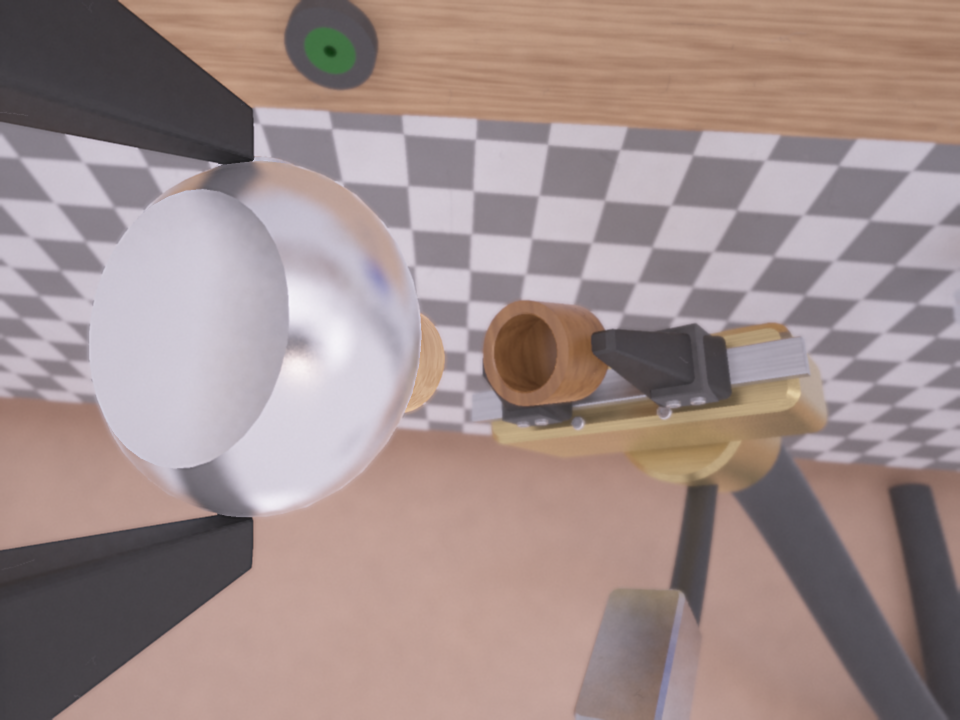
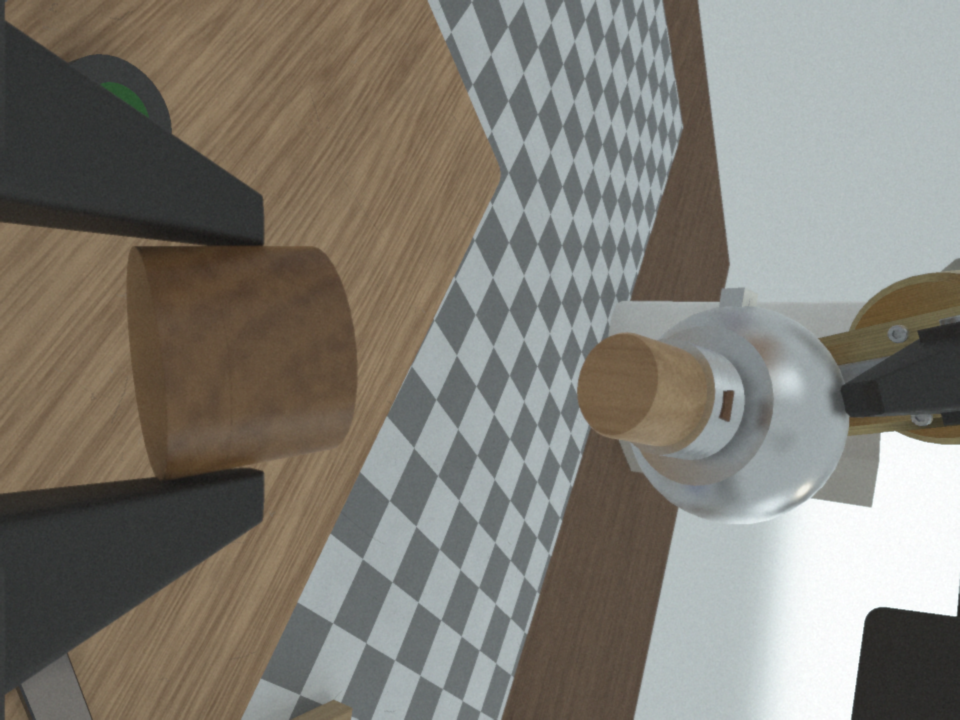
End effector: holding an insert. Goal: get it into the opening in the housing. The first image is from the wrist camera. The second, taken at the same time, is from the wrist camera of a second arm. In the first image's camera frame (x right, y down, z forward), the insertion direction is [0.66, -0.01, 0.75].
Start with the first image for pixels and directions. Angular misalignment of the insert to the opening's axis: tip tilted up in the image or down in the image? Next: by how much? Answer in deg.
5.3° down
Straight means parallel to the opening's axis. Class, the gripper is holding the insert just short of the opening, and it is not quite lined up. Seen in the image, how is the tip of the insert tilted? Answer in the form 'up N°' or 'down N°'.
down 5.3°
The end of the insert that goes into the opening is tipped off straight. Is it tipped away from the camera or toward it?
away
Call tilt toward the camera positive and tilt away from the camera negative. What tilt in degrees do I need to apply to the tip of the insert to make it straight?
+16.0°
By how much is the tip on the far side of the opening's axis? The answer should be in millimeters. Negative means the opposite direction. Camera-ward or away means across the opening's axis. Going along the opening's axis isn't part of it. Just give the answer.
-13.3
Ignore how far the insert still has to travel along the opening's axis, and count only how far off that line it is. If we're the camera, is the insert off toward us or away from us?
toward us
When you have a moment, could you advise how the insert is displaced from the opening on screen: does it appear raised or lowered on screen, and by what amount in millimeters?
Lowered, 1.7 mm
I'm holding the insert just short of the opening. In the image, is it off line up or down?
down
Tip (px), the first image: (400,360)
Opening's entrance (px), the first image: (523,352)
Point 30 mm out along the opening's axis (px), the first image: (455,353)
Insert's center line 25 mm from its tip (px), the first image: (326,349)
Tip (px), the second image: (615,383)
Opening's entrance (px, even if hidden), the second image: (315,348)
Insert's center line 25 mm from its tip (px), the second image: (686,402)
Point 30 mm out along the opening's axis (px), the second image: (473,334)
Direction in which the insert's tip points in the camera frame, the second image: [-0.79, -0.19, -0.58]
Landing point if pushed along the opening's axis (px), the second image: (332,432)
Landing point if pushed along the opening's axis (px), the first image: (561,358)
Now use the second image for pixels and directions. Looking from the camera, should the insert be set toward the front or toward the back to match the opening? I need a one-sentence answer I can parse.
It should be set toward the back.
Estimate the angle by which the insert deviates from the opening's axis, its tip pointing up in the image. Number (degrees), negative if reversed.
16.4
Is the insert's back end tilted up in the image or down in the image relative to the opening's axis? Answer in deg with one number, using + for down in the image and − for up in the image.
16.4
